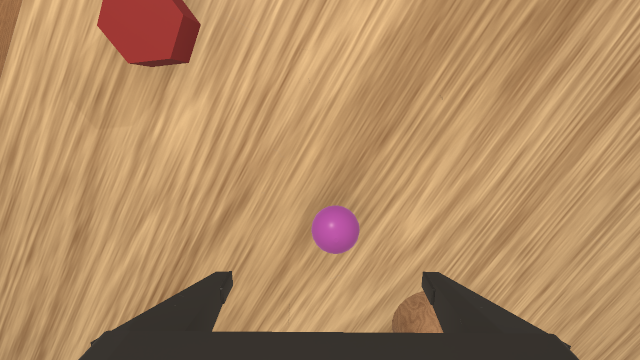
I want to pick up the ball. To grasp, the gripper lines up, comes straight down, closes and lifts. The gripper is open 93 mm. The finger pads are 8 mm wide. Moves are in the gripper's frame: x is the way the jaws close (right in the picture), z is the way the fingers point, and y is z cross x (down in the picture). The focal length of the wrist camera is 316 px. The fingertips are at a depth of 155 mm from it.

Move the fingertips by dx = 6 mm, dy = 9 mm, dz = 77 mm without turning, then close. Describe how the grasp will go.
It's held firmly, and lifts cleanly.

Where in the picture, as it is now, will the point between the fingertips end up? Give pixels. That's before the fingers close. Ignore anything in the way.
(334, 230)

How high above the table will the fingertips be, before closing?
17 mm
